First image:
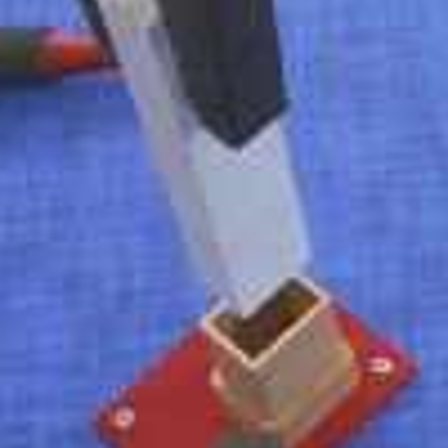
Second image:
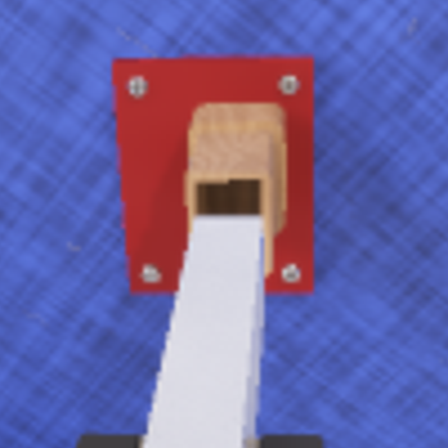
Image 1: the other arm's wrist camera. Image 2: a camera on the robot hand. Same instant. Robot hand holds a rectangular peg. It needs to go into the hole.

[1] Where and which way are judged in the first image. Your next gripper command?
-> Move the rectangular peg 1 mm to the left and 1 mm further from the camera. Then slide it straight in.
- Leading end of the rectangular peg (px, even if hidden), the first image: (257, 271)
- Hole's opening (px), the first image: (265, 311)
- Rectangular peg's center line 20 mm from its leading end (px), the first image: (239, 212)
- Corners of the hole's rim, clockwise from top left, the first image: (208, 323), (276, 262), (321, 299), (253, 361)
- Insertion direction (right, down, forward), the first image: [0.03, 0.50, 0.87]
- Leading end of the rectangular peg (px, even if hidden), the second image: (230, 261)
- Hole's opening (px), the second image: (229, 224)
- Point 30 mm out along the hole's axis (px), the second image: (217, 299)
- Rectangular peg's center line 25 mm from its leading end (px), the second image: (220, 331)
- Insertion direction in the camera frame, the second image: [0.00, -0.52, 0.85]
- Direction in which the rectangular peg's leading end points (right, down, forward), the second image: [0.00, -0.52, 0.85]
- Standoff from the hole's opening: 16 mm
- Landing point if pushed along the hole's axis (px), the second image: (236, 224)
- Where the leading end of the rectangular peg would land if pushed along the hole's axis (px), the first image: (270, 314)
